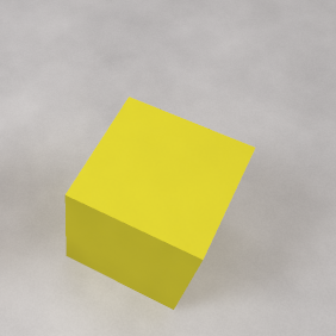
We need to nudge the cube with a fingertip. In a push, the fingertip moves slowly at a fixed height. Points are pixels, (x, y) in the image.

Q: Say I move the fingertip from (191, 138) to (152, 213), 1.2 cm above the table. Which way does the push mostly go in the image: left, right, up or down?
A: down

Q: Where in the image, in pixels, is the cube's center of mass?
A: (152, 206)

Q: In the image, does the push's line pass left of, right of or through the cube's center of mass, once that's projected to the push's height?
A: Through it

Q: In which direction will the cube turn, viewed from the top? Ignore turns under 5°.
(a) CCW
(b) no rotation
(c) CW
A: b
